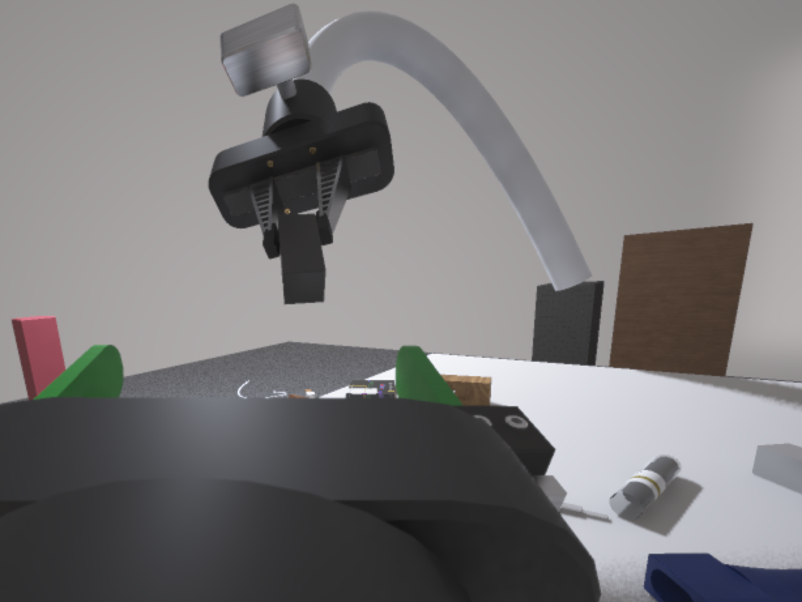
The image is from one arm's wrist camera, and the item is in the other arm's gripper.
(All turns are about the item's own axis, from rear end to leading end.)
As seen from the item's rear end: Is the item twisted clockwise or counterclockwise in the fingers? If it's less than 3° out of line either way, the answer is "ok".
counterclockwise

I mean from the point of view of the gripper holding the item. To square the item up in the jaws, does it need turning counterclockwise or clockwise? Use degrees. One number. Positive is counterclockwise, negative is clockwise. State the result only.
-17

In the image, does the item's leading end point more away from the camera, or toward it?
toward
